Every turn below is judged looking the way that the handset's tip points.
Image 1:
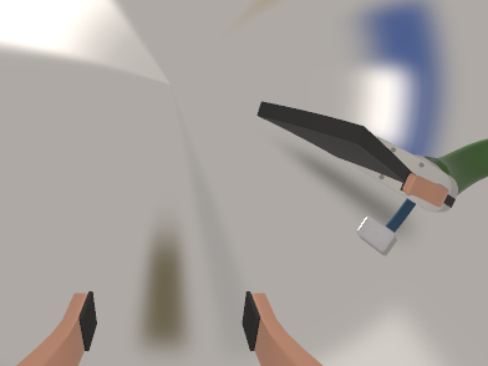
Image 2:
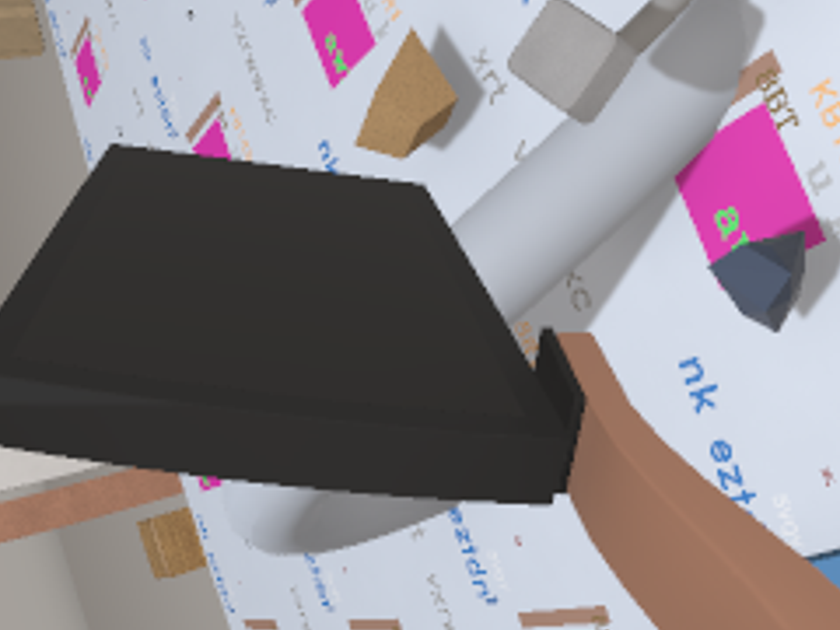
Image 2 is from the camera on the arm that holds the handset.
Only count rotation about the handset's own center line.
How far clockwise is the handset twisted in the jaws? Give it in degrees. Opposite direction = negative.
+8
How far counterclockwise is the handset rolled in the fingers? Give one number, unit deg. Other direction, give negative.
-8
